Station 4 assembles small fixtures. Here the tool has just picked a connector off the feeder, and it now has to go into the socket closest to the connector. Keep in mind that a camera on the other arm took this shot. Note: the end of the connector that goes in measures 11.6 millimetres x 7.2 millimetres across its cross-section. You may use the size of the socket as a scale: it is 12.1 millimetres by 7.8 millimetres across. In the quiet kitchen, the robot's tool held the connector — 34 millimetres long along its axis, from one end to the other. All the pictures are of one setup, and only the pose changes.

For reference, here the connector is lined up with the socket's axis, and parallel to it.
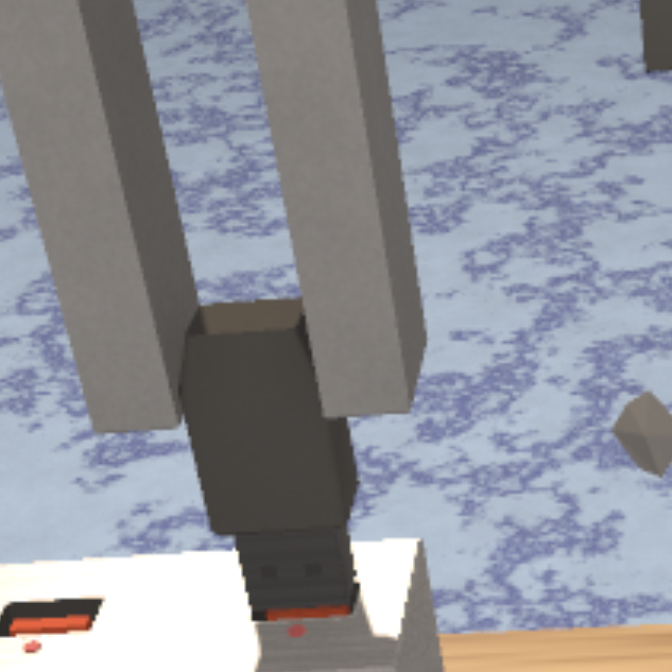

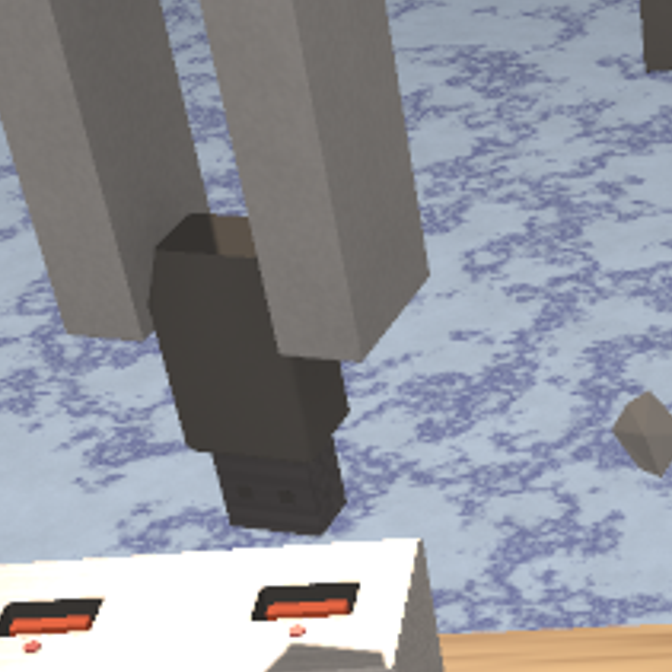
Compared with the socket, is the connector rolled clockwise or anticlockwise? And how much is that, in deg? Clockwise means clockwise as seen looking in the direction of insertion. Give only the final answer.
17.3 degrees clockwise
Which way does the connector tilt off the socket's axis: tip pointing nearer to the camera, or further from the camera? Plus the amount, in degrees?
5.3 degrees further
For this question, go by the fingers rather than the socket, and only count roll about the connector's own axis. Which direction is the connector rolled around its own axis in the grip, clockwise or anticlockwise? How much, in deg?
0.0 degrees
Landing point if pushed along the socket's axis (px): (307, 601)

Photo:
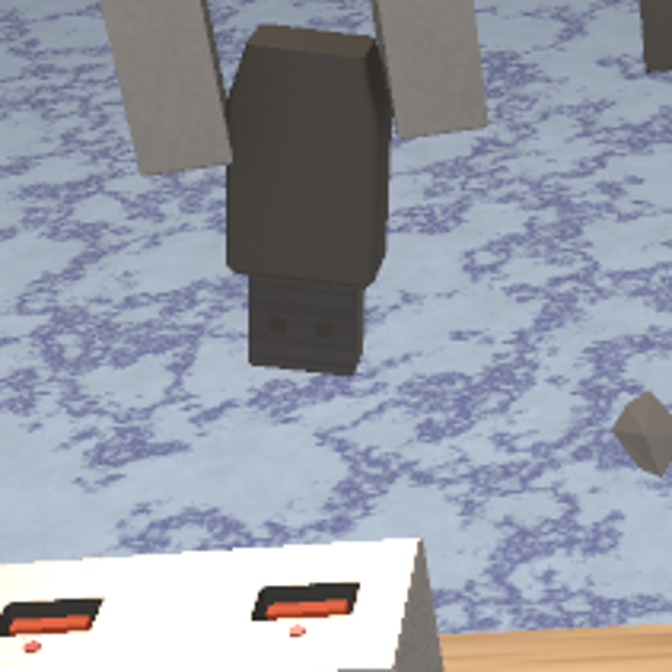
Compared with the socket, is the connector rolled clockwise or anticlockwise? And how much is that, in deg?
1.7 degrees clockwise
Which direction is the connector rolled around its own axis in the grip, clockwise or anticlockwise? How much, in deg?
13.5 degrees clockwise
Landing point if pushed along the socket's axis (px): (347, 574)
